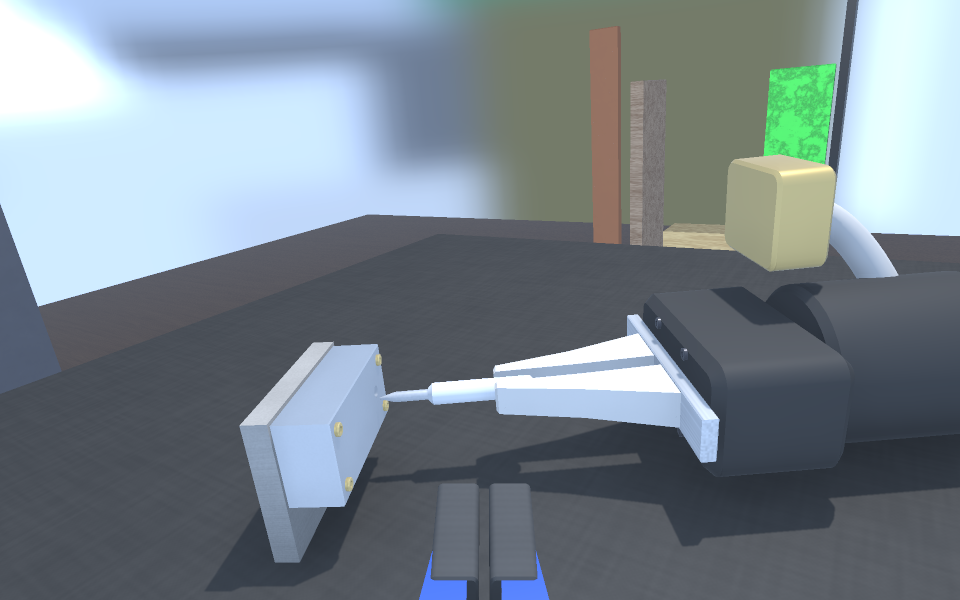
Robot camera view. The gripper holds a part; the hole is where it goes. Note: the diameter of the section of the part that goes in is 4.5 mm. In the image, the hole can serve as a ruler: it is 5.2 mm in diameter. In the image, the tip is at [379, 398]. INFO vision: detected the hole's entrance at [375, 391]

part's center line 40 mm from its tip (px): [471, 390]
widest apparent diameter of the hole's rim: 12 px
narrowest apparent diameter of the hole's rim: 3 px
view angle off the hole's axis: 74°
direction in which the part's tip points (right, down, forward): [-1.00, 0.08, 0.01]
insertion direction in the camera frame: [-0.99, 0.05, 0.09]
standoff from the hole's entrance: 1.8 mm
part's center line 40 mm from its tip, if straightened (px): [470, 394]
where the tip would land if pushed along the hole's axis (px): [375, 398]
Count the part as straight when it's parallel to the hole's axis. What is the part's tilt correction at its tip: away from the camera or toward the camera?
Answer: The tip needs 5° away from the camera.
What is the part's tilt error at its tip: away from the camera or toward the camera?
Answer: The tip is off by 5° toward the camera.
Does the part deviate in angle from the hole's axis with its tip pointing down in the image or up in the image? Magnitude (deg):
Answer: down, 2°
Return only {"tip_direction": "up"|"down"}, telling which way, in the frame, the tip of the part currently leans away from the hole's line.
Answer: {"tip_direction": "down"}
